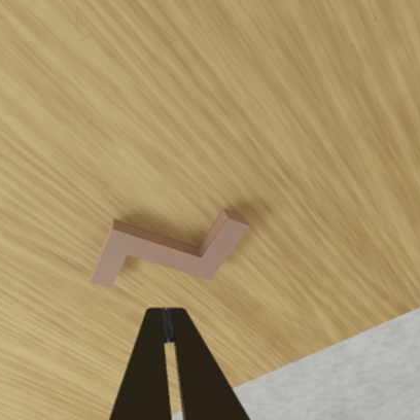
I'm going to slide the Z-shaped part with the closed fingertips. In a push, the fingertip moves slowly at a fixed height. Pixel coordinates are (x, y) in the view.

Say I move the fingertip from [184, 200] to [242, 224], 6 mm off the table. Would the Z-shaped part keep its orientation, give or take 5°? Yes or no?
No

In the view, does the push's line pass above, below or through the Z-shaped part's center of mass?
Above it
